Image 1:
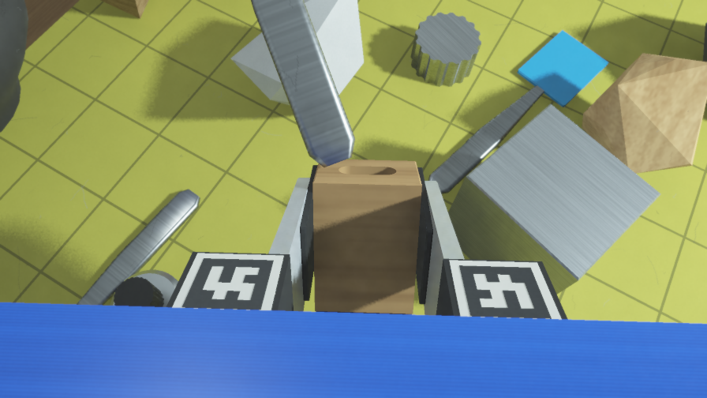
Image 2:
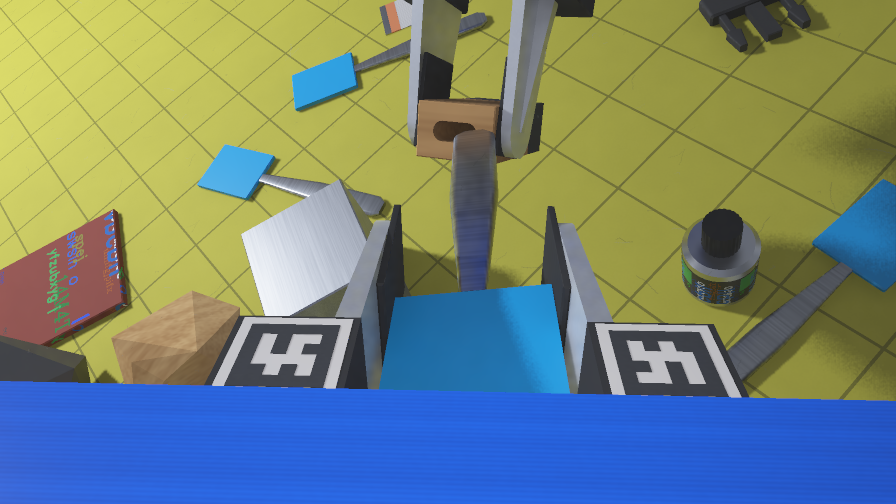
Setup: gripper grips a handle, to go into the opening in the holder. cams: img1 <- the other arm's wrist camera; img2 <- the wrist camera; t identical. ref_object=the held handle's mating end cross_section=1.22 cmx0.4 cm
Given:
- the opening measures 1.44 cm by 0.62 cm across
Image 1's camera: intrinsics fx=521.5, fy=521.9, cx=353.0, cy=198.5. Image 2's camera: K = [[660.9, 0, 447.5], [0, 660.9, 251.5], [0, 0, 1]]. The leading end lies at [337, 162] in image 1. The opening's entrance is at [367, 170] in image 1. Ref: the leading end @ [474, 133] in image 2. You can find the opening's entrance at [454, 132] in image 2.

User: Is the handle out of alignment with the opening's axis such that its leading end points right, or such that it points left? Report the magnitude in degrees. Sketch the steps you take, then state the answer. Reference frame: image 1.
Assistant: Leading end at [337, 162]
30 mm back along its center line: [294, 46]
If it were straight, that would be at [338, 35]
The difference has a component of 47.0 px left
At about 4.28 px/mm, that's 47.0 / 4.28 = 11.0 mm
Its back end leans asin(11.0 / 30) = 22° that way, so its leading end points right
So: Right, 22 degrees
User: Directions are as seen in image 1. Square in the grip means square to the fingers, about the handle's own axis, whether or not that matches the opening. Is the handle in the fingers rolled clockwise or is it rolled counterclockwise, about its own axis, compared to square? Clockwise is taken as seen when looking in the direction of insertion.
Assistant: Counterclockwise
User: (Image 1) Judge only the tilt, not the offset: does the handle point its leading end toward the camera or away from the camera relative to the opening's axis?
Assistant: Toward
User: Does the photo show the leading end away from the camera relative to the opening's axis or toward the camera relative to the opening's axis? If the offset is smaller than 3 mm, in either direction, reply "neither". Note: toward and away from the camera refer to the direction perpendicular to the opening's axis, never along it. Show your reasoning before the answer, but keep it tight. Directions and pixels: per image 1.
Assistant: Image 1: leading end at [337, 162], opening at [367, 170]
Image 2: leading end at [474, 133], opening at [454, 132]
Let g be the gap along the axis, d the offset away from image 1's camera, and s the offset to the right in image 1
s ≈ -7.4 mm
In image 1 it looks 1.7 mm out along the axis: 0.94 g + 0.33 d + 0.01 s = 1.7
In image 2 it looks 1.4 mm across the axis (down is positive): 0.98 d - 0.2 s = 1.4
Solving: g = 1.9 mm, d = -0.1 mm
So: neither
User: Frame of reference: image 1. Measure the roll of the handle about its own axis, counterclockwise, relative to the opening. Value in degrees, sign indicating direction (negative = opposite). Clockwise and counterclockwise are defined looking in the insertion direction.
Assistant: 7
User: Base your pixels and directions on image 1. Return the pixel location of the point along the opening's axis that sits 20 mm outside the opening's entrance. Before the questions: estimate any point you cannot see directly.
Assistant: [369, 89]
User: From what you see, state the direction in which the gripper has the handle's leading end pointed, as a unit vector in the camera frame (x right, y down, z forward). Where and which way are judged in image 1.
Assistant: [0.35, 0.93, 0.07]
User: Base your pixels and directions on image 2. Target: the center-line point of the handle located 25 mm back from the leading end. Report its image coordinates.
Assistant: [474, 169]
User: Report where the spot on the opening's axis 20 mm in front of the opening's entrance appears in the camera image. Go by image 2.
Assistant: [425, 136]
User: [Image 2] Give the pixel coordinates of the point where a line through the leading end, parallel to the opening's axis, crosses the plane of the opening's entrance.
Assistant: [476, 133]
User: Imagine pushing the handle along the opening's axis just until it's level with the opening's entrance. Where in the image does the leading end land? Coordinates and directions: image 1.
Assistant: [337, 170]
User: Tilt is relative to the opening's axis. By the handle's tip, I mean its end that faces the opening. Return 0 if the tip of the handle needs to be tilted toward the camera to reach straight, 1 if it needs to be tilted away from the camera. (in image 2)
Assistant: 0
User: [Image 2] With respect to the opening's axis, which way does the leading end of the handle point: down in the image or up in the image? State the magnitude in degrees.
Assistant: Up, 21 degrees
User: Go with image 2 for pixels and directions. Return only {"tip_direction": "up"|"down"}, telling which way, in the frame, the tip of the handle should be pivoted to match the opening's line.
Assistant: {"tip_direction": "down"}
